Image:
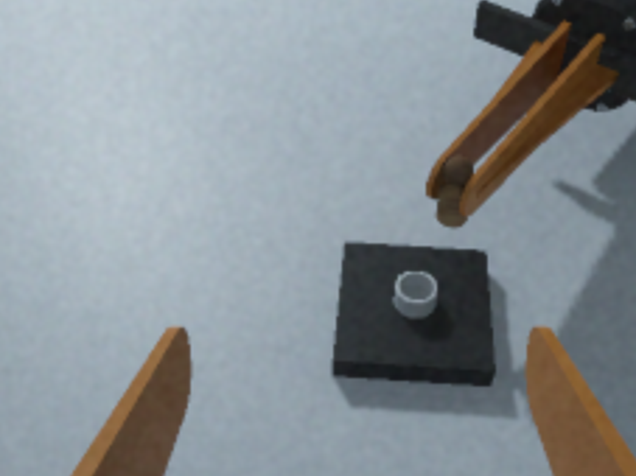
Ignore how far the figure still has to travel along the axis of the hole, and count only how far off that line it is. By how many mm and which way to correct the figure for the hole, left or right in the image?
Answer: 9.6 mm left

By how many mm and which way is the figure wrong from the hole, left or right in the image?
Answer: 9.6 mm right

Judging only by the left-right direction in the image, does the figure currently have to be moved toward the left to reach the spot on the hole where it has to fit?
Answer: Yes

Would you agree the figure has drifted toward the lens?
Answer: No
